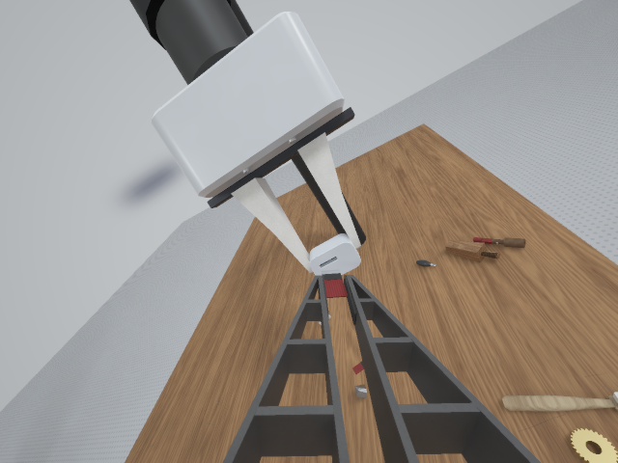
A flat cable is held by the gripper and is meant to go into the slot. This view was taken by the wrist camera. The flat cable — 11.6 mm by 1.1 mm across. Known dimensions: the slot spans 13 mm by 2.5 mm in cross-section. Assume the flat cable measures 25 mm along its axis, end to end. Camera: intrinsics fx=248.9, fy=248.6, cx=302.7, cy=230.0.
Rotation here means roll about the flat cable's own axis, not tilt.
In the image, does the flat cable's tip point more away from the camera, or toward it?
Away
